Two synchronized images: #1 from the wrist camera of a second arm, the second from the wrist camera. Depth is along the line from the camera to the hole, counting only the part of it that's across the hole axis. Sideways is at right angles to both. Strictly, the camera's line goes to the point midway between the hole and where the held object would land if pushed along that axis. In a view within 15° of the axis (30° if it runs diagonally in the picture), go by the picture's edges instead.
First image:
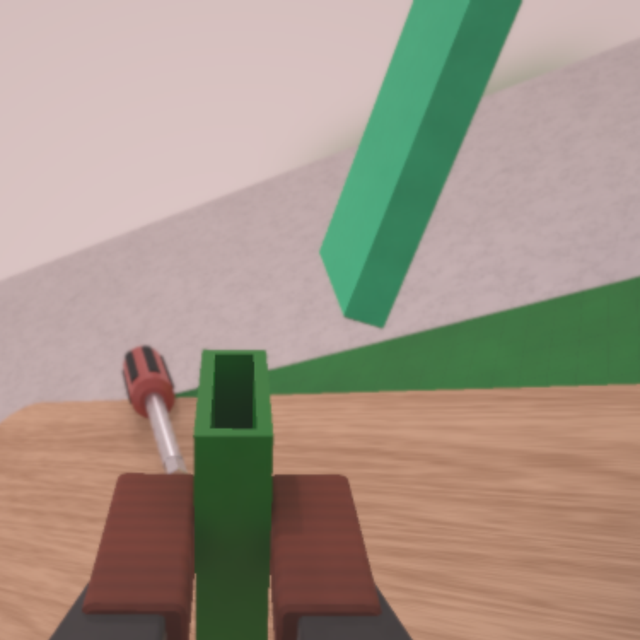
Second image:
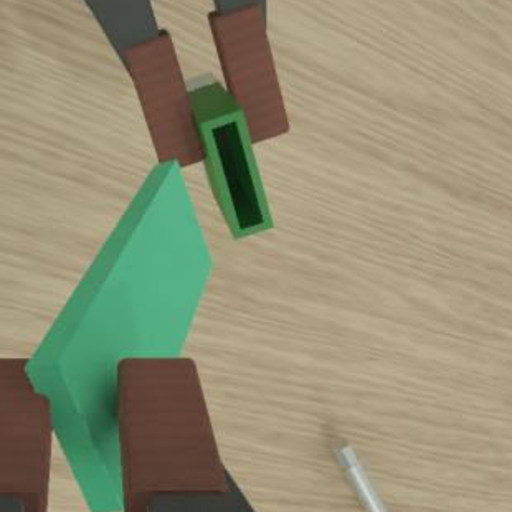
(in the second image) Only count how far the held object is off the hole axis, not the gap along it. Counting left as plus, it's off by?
13 mm
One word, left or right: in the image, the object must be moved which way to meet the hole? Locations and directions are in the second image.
right
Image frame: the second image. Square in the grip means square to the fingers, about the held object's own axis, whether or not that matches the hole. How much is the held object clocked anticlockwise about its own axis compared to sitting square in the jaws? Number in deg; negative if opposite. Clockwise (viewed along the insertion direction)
22
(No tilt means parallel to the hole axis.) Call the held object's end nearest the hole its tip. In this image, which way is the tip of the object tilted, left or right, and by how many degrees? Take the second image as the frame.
Right, 17 degrees
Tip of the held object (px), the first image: x=347, y=288
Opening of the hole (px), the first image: x=233, y=387
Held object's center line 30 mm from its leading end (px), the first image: x=454, y=19
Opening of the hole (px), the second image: x=238, y=177
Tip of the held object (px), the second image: x=184, y=214
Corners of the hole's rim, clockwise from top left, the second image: x=211, y=129, x=235, y=120, x=264, y=222, x=240, y=230
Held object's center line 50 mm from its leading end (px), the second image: x=121, y=346
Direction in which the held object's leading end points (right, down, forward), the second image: [0.26, -0.45, 0.86]
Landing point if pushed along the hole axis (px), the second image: x=176, y=194
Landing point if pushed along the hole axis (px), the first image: x=341, y=391
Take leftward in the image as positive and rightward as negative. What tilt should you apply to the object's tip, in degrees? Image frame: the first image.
-17°
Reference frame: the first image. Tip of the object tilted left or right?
Left
